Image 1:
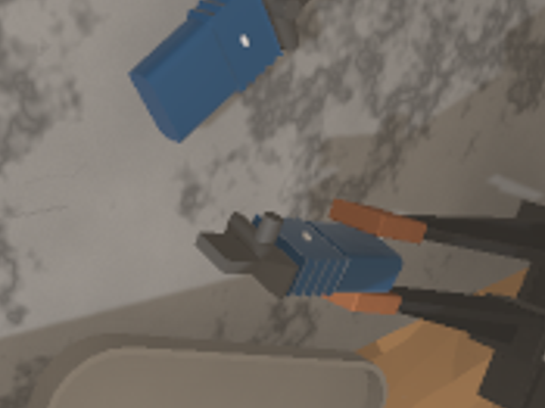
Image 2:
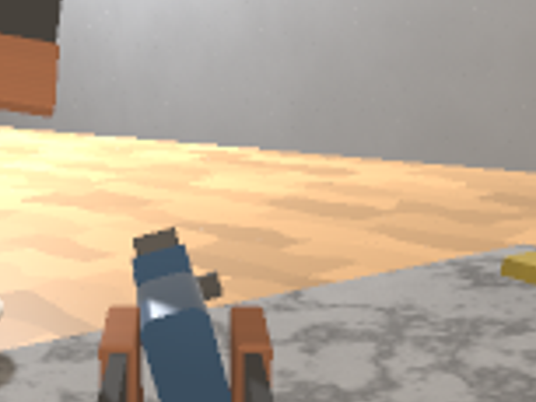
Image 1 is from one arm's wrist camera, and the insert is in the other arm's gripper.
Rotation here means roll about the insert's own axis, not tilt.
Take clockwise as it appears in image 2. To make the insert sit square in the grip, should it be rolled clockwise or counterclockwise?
clockwise
